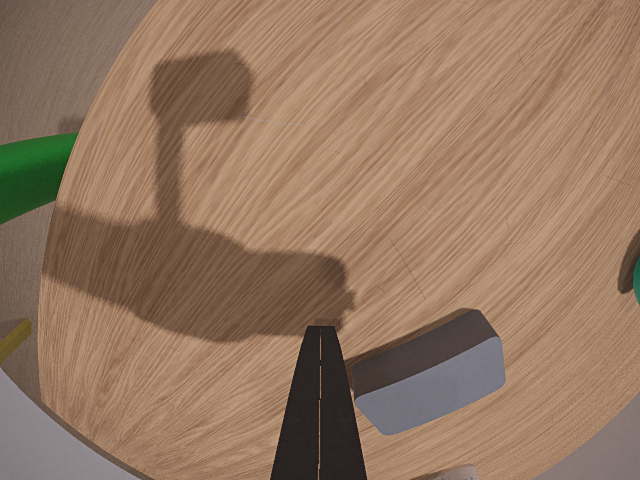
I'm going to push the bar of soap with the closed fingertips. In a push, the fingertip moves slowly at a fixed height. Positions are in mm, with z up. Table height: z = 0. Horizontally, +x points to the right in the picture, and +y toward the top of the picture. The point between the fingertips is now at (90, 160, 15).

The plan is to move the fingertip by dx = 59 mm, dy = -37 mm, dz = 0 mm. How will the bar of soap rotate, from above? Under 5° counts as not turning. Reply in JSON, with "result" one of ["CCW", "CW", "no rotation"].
{"result": "no rotation"}
